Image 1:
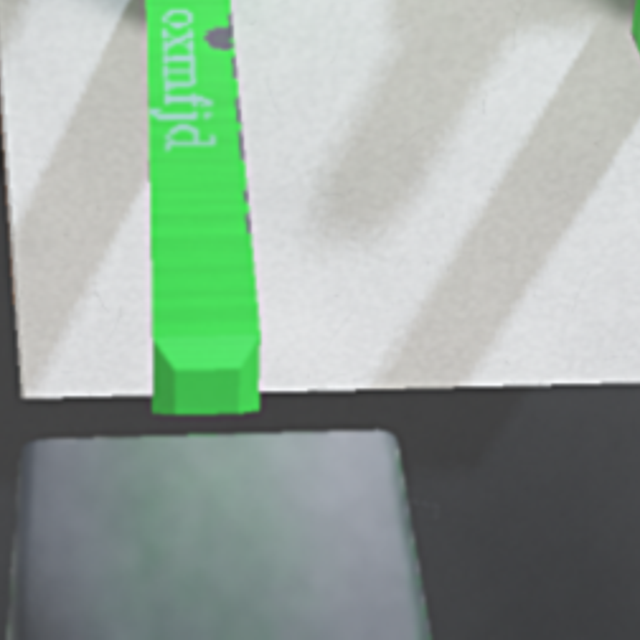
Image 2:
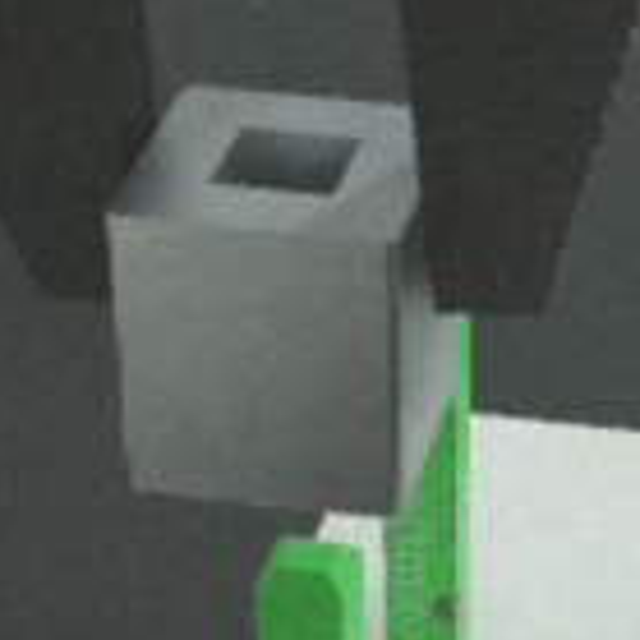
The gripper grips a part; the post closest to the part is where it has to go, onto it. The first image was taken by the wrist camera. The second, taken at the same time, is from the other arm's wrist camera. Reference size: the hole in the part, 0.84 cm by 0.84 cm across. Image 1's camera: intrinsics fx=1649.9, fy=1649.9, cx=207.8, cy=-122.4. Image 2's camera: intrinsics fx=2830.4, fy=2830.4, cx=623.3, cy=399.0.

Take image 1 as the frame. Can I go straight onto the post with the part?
Yes. It's lined up and straight, so slide it straight on.
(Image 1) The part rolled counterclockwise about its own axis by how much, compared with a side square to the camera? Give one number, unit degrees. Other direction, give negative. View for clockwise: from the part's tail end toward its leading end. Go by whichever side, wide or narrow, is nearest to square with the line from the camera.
-2
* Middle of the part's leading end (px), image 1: (207, 553)
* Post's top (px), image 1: (207, 391)
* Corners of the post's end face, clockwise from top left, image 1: (175, 369), (239, 368), (238, 412), (175, 414)
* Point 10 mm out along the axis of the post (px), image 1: (214, 538)
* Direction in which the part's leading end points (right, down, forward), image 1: [-0.04, -0.52, 0.85]
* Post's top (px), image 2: (309, 554)
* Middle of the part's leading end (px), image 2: (297, 432)
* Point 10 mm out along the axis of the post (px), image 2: (304, 436)
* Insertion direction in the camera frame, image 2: [-0.03, 0.85, 0.53]
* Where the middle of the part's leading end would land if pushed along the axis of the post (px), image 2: (301, 557)
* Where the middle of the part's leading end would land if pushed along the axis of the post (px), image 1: (200, 397)
